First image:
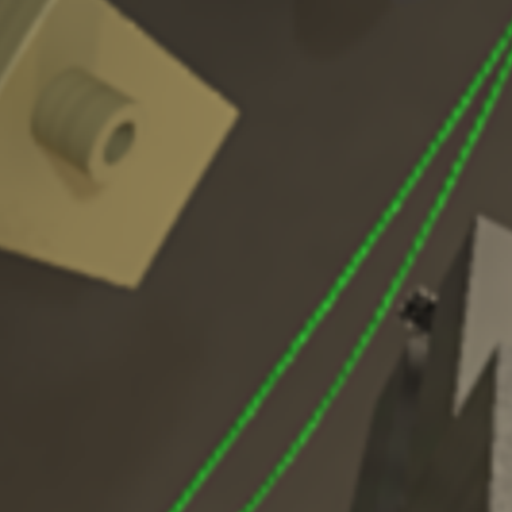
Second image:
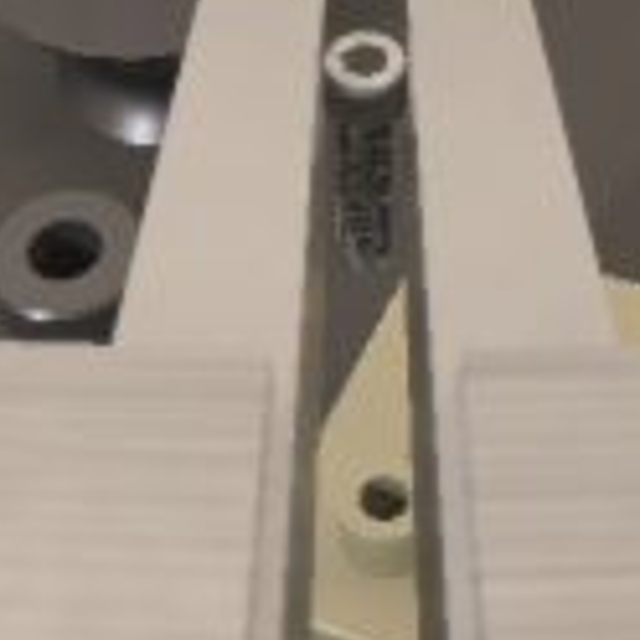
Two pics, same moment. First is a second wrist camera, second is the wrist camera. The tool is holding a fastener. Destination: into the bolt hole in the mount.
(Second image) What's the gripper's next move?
Swing the fastener's tail end 3 degrees left, pivoting on its leading end. Move the fastener 3 mm toward the camera. Then guide it straight in.

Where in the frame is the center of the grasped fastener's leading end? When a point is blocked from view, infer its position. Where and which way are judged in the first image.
(408, 302)

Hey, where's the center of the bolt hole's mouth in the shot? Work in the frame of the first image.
(119, 143)

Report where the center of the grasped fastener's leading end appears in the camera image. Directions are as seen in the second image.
(364, 252)

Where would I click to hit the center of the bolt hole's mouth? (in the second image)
(384, 498)

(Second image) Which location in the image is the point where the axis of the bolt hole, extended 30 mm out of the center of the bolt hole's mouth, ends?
(367, 318)

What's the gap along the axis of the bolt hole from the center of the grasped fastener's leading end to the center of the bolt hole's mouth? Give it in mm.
34 mm

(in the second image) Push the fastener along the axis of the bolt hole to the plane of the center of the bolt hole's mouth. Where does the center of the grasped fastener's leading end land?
(384, 468)

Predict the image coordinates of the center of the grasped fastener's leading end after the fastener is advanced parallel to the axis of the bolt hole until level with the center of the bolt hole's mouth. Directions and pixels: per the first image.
(138, 139)
